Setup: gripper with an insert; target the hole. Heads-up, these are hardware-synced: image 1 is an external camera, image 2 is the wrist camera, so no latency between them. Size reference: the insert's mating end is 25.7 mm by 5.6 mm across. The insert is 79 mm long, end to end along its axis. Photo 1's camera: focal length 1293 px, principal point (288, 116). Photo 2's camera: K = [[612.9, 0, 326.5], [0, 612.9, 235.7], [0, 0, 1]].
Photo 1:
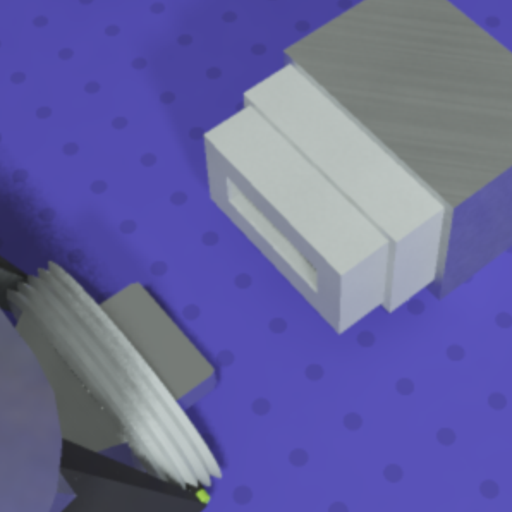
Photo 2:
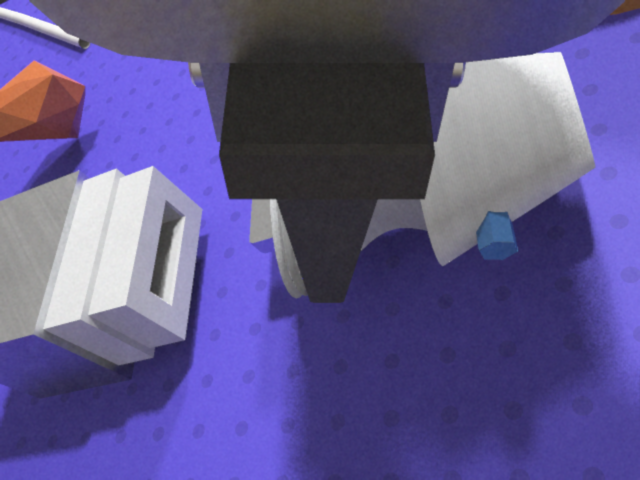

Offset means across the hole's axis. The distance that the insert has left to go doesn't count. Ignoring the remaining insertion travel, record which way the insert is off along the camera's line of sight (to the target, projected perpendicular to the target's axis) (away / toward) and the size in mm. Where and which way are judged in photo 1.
Toward, 2.5 mm

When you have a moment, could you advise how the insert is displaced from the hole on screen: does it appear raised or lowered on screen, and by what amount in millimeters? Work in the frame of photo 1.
Lowered, 5.2 mm

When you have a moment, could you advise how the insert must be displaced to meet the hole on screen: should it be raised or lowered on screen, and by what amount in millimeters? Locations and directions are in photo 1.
Raised, 5.2 mm
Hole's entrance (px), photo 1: (271, 234)
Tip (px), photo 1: (177, 331)
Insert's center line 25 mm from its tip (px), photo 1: (66, 409)
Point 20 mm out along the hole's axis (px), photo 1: (191, 289)
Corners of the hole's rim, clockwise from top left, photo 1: (228, 179), (315, 269), (315, 290), (229, 200)
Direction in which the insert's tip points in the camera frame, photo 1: [0.78, -0.50, 0.38]
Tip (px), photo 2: (257, 207)
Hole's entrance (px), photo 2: (168, 251)
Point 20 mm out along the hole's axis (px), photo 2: (230, 232)
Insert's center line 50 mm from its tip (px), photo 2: (444, 148)
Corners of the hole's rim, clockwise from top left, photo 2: (166, 202), (184, 216), (170, 303), (151, 290)
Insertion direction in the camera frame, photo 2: [-0.89, 0.25, 0.37]
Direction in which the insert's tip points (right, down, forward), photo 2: [-0.89, 0.25, 0.37]
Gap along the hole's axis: 27.6 mm
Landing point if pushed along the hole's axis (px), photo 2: (171, 233)
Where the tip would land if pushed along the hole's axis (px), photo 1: (289, 253)
